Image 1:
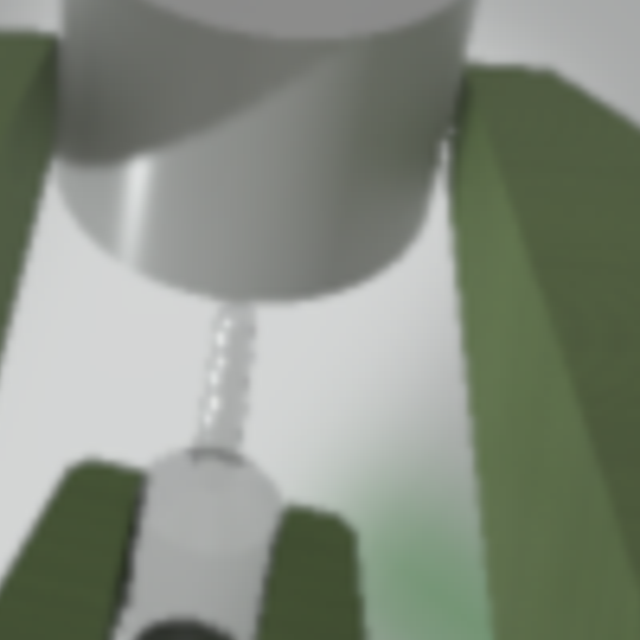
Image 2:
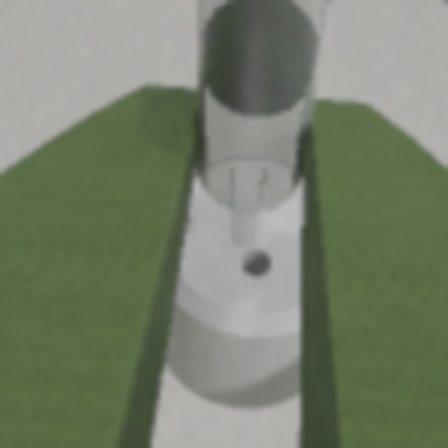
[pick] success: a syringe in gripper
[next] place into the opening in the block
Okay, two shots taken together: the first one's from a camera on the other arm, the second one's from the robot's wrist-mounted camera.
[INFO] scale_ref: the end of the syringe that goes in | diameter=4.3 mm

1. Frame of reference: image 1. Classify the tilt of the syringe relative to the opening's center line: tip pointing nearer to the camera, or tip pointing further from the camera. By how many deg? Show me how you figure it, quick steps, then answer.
Tip at (237, 311)
30 mm back along its center line: (202, 557)
If it were straight, that would be at (205, 526)
The difference has a component of 32.5 px nearer to the camera
At about 8.77 px/mm, that's 32.5 / 8.77 = 3.7 mm
Its rear end leans asin(3.7 / 30) = 7° that way, so its tip points further from the camera
=> further, 7°
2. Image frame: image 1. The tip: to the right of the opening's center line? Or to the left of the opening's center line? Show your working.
Tip at (237, 311), opening at (222, 225)
Gap along the axis ≈ 8.8 mm
Pushed straight in, it lands at (248, 238)
Its miss has a component of 27.6 px to the right
Scale that way ≈ 12.22 px/mm
Offset = 27.6 / 12.22 = 2.3 mm
=> right
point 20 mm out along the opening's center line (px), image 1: (200, 384)
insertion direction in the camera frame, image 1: [0.06, -0.77, -0.64]
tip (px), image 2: (243, 236)
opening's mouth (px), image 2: (256, 263)
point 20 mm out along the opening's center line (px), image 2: (266, 189)
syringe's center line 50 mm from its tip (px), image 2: (259, 45)
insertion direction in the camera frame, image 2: [0.00, 0.60, 0.80]
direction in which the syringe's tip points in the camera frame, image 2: [0.03, 0.50, 0.86]
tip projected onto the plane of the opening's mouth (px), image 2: (239, 266)
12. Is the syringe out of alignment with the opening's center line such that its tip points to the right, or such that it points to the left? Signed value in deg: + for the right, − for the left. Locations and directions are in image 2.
1
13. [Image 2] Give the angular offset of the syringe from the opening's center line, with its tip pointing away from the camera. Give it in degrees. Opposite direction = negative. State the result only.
7
